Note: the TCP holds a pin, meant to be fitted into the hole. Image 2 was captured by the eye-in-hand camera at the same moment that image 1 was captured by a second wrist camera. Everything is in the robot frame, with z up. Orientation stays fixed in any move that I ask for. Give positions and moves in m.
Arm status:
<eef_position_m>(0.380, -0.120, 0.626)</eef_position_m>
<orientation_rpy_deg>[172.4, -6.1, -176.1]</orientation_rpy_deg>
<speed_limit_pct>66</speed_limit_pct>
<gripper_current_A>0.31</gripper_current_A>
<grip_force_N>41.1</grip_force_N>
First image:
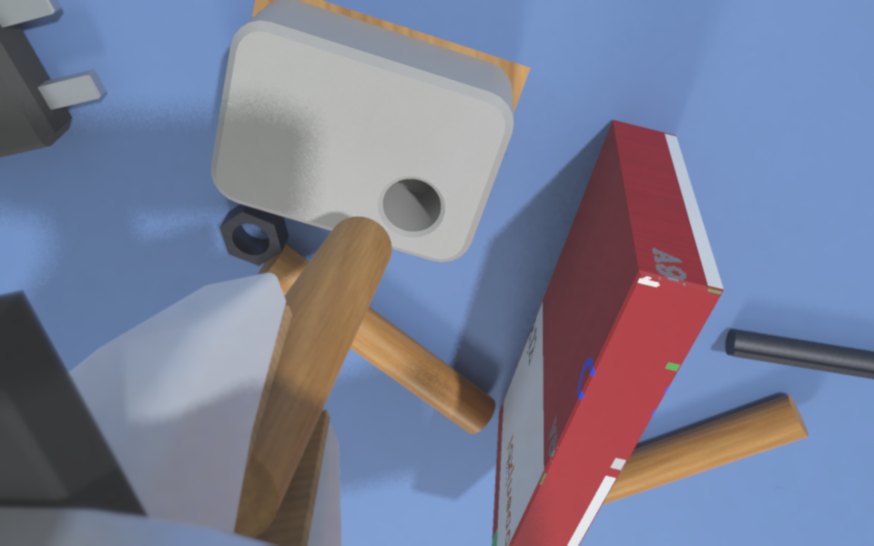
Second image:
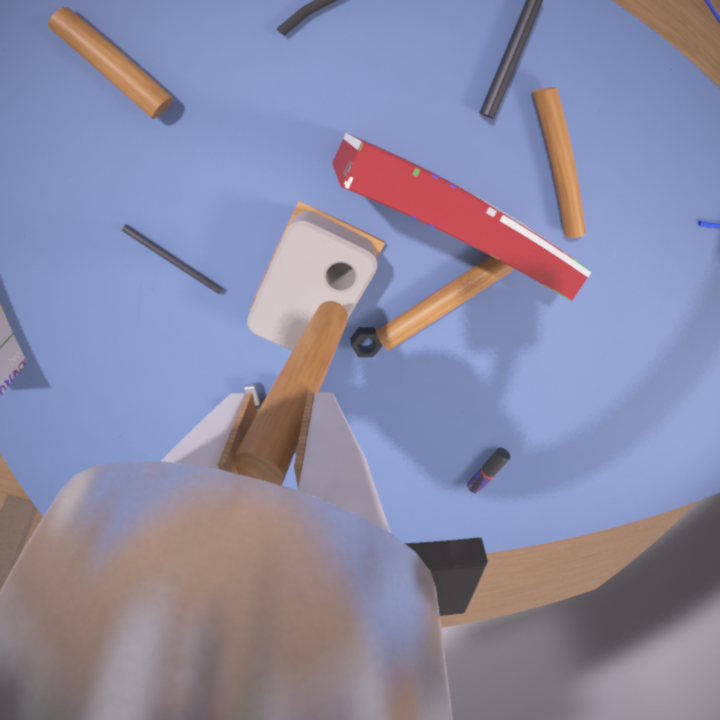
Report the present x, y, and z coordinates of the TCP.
(0.380, -0.120, 0.626)
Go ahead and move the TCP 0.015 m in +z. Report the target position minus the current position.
(0.000, 0.000, 0.015)
